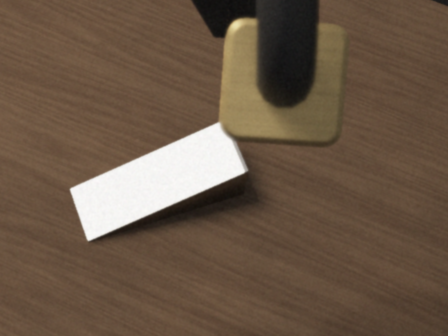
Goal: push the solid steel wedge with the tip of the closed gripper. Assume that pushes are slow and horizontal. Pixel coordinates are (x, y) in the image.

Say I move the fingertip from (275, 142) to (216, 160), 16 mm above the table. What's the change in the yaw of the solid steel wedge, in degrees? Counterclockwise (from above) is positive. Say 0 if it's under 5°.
0
